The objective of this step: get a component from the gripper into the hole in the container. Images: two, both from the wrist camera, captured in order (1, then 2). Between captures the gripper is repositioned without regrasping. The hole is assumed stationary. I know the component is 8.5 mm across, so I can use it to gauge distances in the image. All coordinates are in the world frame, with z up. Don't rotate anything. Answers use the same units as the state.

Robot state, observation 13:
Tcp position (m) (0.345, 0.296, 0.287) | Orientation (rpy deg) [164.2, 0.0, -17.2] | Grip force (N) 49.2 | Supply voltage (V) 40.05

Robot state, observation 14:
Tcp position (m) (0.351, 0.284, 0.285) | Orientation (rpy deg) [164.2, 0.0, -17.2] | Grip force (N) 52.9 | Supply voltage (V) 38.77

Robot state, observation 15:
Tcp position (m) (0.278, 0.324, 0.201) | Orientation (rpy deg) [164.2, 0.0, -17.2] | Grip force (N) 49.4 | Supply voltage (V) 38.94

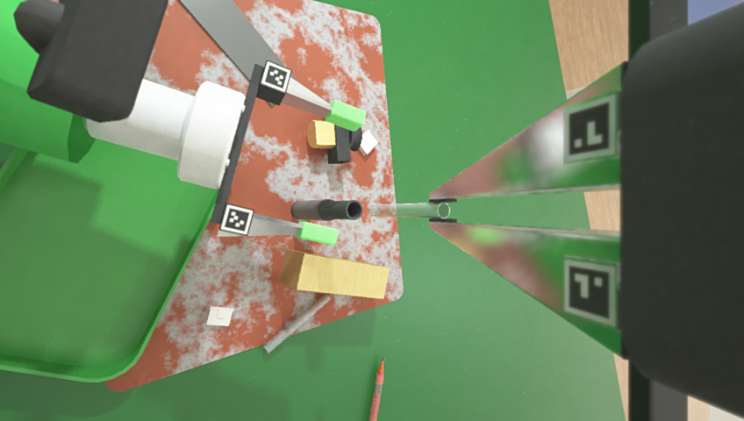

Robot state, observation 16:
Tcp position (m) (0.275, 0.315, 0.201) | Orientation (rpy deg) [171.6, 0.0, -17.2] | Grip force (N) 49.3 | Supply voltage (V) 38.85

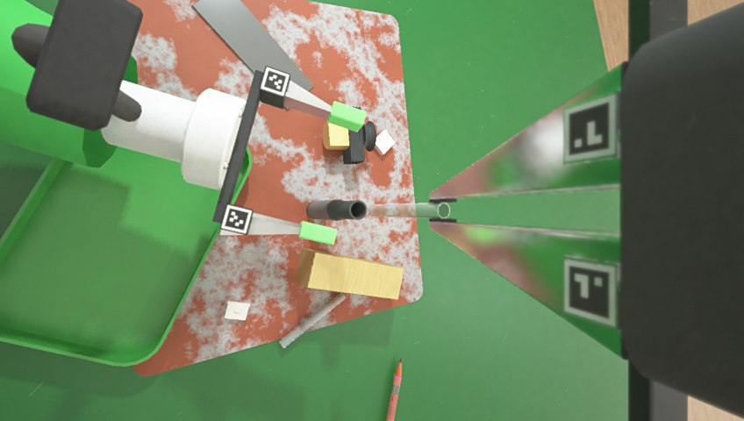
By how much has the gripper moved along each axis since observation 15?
(-0.003, -0.009, 0.000)
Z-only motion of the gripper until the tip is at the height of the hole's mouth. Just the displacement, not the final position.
(0.000, 0.000, -0.026)
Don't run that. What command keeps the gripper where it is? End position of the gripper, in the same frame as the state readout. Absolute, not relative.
(0.275, 0.315, 0.201)
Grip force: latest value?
49.3 N
